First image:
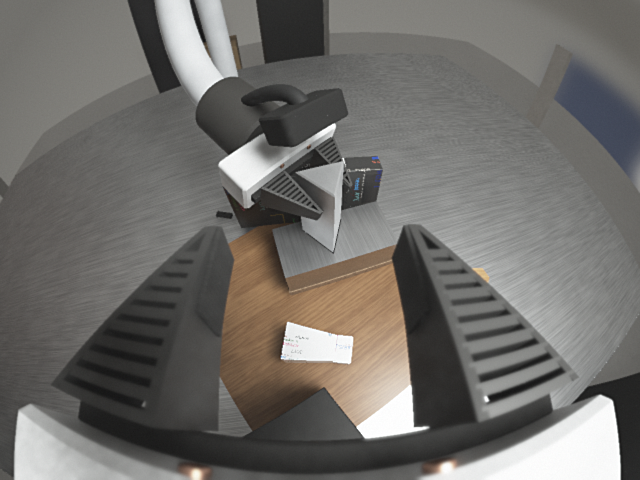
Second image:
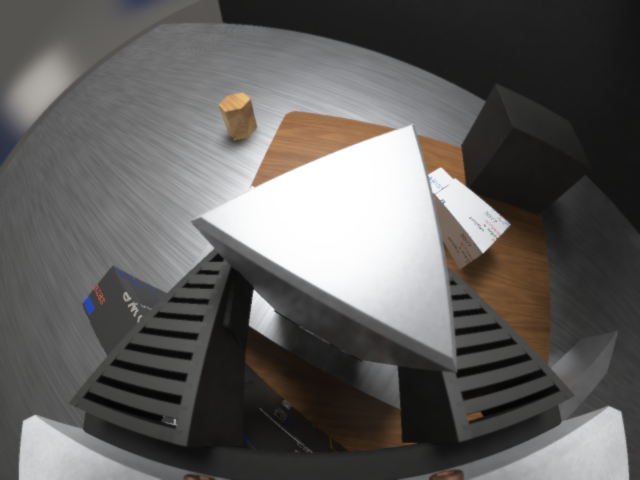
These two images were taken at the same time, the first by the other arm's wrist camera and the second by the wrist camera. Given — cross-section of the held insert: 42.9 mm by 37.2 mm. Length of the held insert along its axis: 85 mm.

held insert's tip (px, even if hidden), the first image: [325, 233]
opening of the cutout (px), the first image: [325, 233]
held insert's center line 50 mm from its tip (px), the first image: [325, 203]
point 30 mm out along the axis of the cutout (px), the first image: [325, 216]
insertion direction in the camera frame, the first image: [0.03, 0.53, 0.85]
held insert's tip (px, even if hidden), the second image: [332, 312]
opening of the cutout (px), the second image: [331, 311]
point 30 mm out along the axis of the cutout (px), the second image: [335, 298]
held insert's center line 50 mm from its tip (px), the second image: [340, 283]
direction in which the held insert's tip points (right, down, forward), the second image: [-0.02, 0.37, 0.93]
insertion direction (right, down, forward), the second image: [-0.02, 0.37, 0.93]
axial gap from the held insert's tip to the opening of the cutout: 0.2 mm
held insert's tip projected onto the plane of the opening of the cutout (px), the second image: [332, 312]
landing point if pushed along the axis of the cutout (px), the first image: [325, 233]
